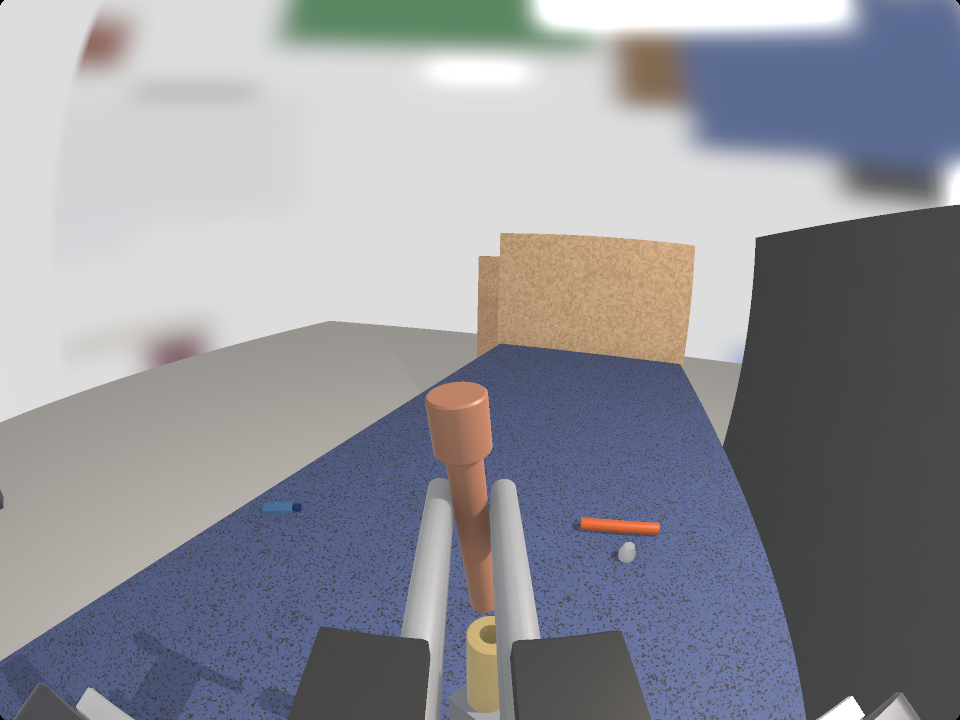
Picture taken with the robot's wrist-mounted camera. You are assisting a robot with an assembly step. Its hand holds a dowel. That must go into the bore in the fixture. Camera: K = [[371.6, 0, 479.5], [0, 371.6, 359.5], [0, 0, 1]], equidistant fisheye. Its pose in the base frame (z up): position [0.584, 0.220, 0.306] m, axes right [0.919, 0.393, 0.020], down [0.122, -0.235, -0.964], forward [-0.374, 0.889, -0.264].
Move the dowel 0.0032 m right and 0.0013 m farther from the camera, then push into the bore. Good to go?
No. Swing the dowel's tail end 6 deg right and 4 deg farther from the camera, pivoting on its bottom. Then make that move, and push it straight in.

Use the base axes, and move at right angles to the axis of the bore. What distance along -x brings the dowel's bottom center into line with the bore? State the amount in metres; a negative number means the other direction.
-0.0025

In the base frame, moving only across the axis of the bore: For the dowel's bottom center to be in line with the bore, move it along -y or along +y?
+y

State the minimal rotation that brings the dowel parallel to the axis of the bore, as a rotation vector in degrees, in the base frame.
[-6, 4, 0]

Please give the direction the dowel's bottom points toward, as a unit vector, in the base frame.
[0.07, 0.11, -0.99]

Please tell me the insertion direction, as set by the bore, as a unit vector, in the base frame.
[0.00, 0.00, -1.00]

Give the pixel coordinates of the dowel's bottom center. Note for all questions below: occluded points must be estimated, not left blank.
(484, 603)

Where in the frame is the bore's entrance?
(491, 634)

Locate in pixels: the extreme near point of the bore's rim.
(491, 643)

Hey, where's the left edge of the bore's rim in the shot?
(479, 633)

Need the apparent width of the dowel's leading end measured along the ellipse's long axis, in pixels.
23

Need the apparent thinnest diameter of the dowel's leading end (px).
18

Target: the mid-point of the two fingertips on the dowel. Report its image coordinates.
(471, 504)

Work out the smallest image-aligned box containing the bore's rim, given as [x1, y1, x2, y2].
[479, 624, 504, 643]

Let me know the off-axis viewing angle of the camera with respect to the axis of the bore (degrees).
33

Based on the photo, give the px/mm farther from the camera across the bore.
2.1

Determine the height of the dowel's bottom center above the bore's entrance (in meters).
0.0223

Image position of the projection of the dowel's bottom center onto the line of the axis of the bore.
(494, 600)

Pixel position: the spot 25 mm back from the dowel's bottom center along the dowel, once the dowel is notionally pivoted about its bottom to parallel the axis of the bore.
(487, 554)

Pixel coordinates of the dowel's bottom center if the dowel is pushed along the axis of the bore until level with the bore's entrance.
(483, 636)
